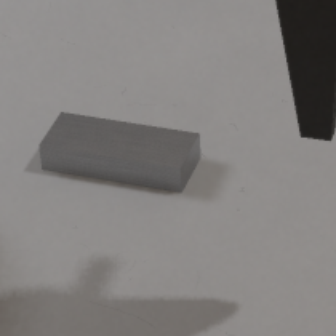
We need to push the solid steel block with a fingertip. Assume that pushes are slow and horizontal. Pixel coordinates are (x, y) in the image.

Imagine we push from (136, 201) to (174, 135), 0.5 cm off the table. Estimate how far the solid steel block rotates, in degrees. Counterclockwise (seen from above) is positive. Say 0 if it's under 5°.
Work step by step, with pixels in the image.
In the image, it goes mostly up.
The center of mass is at (120, 151).
The push's line passes right of the center of mass.
Pushing up, right of the center of mass, turns it counterclockwise.
Answer: 50
